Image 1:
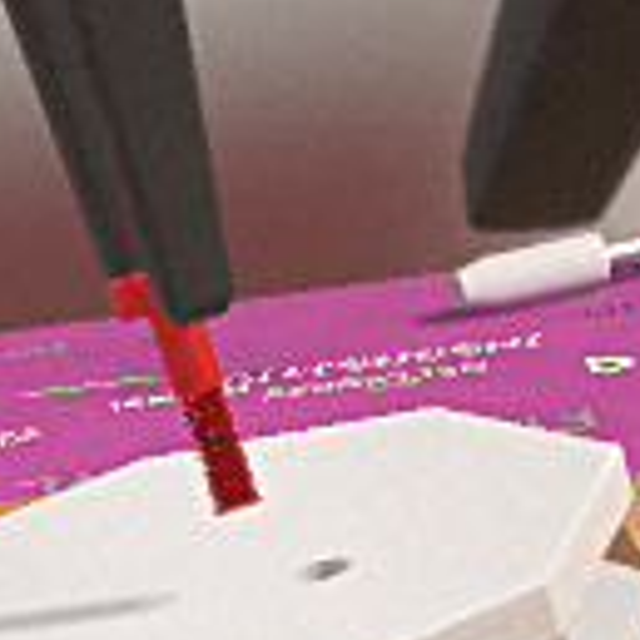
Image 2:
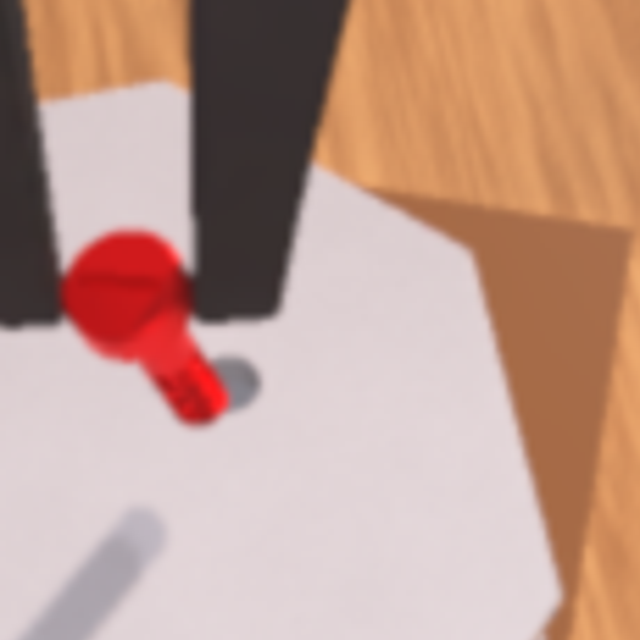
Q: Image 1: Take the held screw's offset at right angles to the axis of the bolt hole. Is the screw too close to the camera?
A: No.

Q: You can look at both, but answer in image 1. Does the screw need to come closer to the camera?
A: Yes.

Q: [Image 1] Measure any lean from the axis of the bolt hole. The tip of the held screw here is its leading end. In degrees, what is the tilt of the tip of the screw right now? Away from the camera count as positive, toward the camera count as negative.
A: -11°

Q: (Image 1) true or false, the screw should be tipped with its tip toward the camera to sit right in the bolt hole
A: false

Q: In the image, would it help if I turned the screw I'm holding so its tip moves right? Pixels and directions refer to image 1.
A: No

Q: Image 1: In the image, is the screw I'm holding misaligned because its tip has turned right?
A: Yes

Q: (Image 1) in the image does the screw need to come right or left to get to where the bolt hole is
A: right

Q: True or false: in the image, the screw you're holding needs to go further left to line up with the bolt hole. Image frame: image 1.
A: False
